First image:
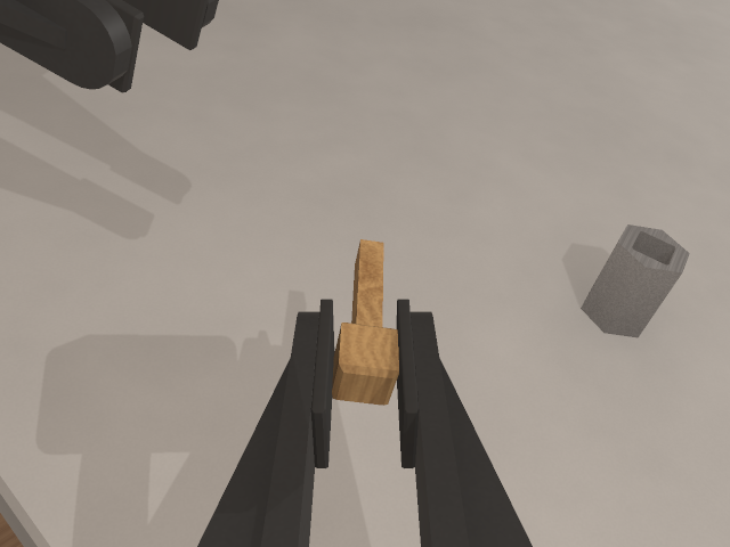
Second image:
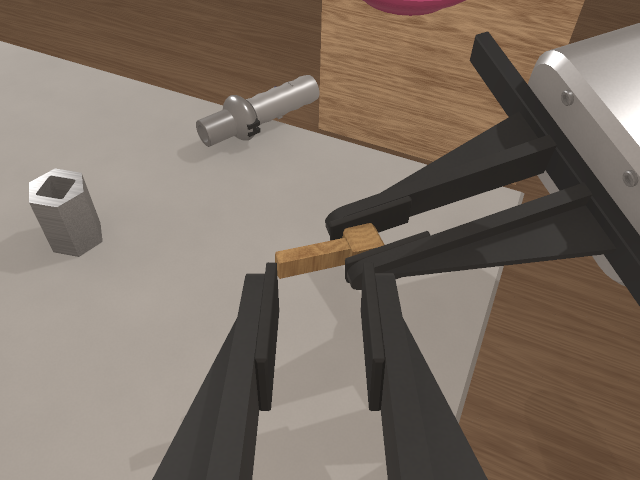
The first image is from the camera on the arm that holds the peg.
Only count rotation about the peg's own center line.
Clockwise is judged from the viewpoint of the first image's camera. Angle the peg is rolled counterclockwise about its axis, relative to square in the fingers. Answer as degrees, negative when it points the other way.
-9.7
